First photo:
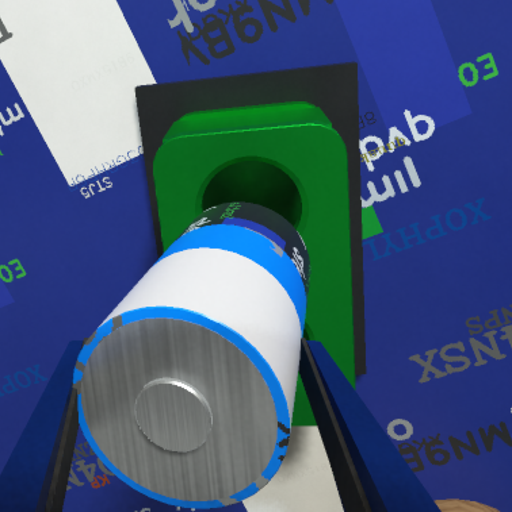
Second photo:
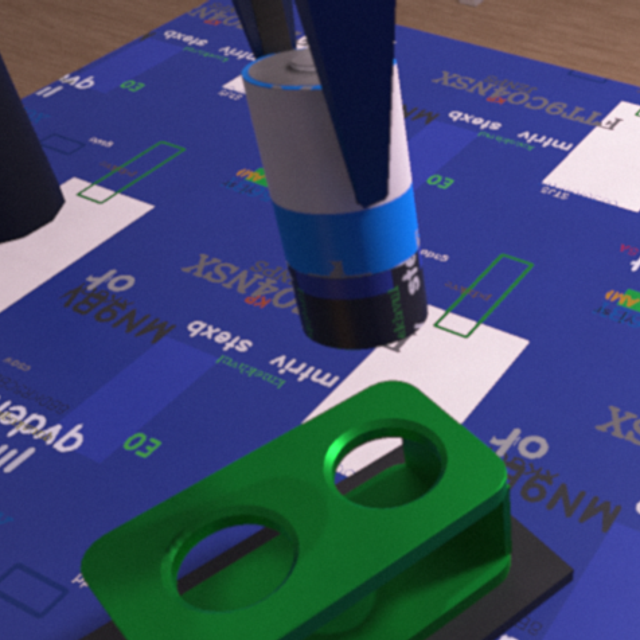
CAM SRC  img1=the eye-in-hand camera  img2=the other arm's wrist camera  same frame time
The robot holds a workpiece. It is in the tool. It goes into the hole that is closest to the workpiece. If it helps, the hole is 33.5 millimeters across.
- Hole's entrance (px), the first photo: [251, 210]
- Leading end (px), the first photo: [241, 266]
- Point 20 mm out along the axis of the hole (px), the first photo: [251, 232]
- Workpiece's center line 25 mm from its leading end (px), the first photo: [222, 308]
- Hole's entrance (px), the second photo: [385, 461]
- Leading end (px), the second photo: [365, 318]
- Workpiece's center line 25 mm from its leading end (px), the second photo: [348, 226]
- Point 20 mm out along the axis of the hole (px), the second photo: [376, 415]
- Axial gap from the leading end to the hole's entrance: 51.3 mm
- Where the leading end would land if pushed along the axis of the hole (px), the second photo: [391, 451]
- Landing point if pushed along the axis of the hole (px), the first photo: [242, 200]
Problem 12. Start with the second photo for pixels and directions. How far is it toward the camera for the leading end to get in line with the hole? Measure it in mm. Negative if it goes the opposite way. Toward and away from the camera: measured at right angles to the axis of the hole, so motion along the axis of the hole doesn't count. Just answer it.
3.9
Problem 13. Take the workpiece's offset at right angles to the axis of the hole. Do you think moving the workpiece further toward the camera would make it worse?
No
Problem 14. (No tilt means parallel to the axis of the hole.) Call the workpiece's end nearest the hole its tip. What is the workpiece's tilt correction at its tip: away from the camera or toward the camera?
The tip needs 10° away from the camera.
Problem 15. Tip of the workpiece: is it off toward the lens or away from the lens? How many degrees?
Toward the lens, 10°
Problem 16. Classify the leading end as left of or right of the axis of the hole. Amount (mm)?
Right, 2.1 mm
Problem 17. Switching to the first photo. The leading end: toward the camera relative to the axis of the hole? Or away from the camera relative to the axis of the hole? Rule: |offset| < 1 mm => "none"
Toward
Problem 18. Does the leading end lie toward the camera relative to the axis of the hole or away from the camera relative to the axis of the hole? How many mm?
Toward, 3.5 mm
